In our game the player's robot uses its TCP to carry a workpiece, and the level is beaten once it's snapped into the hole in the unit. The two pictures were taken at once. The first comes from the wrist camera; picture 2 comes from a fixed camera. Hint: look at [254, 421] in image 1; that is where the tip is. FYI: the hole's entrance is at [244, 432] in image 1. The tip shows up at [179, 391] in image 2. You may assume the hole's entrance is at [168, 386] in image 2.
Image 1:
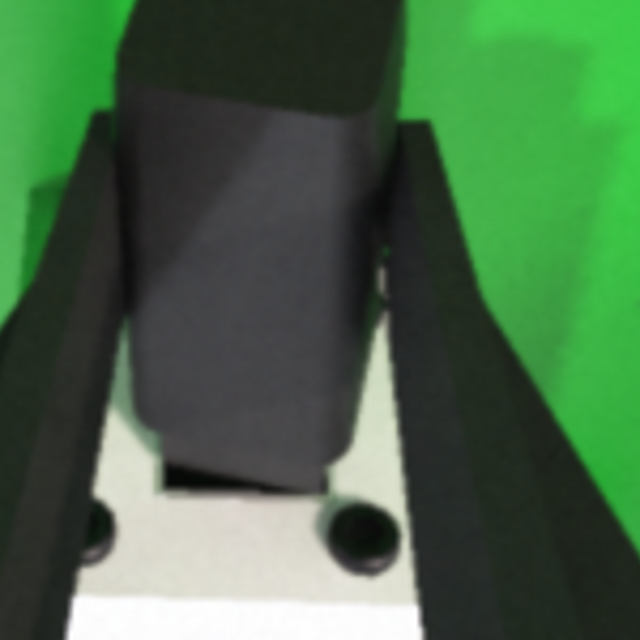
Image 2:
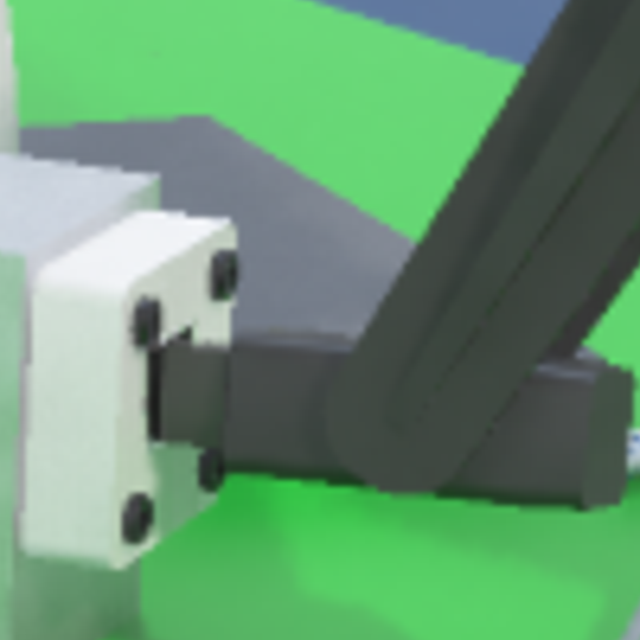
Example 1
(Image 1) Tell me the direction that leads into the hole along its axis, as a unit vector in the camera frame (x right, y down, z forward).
[0.02, 0.70, 0.72]
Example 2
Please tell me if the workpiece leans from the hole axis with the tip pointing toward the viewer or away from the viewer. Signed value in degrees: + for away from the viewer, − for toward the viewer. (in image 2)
-1
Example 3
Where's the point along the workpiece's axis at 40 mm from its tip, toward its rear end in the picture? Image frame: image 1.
[260, 110]
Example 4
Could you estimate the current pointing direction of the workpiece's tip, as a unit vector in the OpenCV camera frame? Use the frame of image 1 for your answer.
[0.04, 0.67, 0.74]
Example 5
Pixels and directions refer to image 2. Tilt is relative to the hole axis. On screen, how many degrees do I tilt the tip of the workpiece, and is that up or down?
3°, up
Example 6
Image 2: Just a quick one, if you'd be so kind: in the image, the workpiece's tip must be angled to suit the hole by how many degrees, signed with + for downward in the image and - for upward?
-3°
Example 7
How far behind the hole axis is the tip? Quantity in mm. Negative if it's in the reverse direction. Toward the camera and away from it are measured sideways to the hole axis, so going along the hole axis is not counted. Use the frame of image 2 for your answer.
-0.7
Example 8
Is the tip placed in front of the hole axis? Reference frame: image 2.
yes
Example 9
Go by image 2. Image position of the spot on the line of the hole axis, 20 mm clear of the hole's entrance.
[335, 413]
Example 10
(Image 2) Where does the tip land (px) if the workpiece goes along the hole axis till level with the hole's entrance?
[165, 389]
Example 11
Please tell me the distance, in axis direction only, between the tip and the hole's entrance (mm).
1.7 mm
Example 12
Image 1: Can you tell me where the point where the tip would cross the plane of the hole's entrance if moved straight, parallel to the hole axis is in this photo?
[254, 432]
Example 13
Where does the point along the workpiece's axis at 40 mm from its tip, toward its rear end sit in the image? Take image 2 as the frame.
[524, 429]
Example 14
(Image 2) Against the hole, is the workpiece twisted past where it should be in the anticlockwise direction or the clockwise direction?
clockwise
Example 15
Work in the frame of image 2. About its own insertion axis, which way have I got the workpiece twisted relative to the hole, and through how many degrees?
Clockwise, through 12 degrees.
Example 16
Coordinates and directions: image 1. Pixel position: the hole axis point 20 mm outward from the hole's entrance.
[252, 287]
